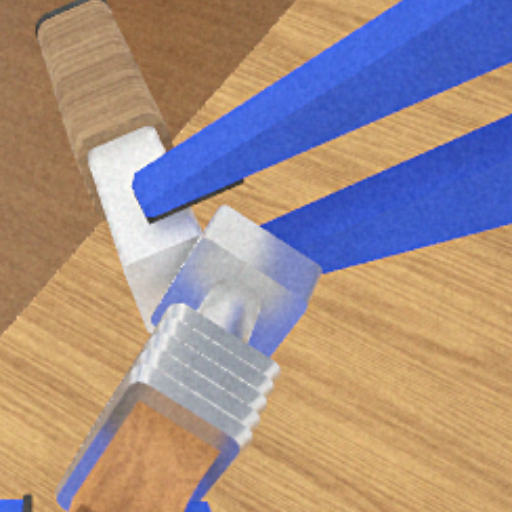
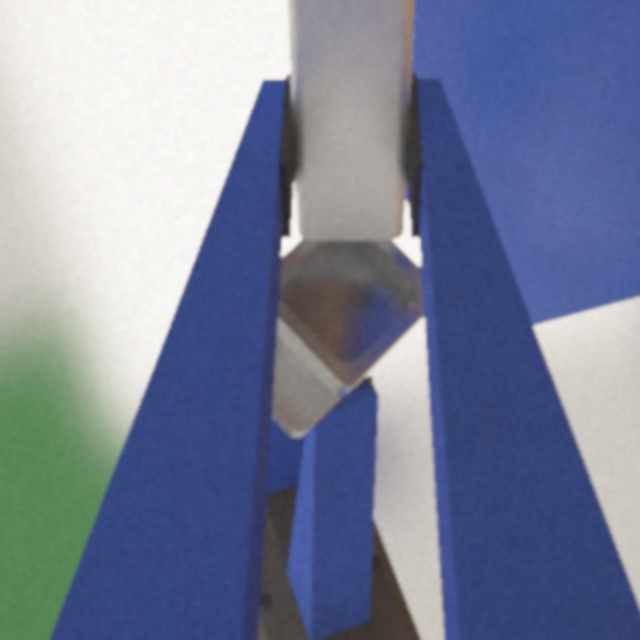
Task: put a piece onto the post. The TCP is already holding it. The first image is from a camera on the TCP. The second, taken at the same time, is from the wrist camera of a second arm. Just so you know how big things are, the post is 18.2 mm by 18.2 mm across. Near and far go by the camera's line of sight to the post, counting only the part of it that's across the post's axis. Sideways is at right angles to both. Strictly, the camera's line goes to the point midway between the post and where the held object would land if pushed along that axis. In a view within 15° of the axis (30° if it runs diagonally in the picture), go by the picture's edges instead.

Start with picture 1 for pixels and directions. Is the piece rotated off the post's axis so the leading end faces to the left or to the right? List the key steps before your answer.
Leading end at [244, 278]
50 mm back along its center line: [167, 427]
If it were straight, that would be at [312, 417]
The difference has a component of 136.5 px to the left
At about 5.86 px/mm, that's 136.5 / 5.86 = 23.3 mm
Its back end leans asin(23.3 / 50) = 28° that way, so its leading end points to the right
Answer: right
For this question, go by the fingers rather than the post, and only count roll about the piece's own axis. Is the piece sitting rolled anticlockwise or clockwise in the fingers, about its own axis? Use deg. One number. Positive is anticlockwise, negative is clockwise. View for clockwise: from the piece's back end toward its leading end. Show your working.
Across its leading end, its midline runs from [194, 246] to [294, 310]
Square in the fingers, that would run from [187, 266] to [302, 290]
So it's rolled about 25° clockwise
Answer: -25
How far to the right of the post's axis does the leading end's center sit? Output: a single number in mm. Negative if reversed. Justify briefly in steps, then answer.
Leading end at [244, 278], post at [176, 286]
Gap along the axis ≈ 8.1 mm
Pushed straight on, it lands at [235, 260]
Its miss has a component of 64.5 px to the right
Scale that way ≈ 4.84 px/mm
Offset = 64.5 / 4.84 = 13.3 mm
Answer: 13.3
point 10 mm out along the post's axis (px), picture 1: [185, 309]
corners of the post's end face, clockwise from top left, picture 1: [121, 266], [204, 232], [228, 305], [149, 337]
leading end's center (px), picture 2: [347, 290]
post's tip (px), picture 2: [350, 201]
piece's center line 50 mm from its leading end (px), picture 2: [327, 337]
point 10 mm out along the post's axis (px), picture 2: [350, 240]
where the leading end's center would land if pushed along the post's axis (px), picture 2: [347, 258]
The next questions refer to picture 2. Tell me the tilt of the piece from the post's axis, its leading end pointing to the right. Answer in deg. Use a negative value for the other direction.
5
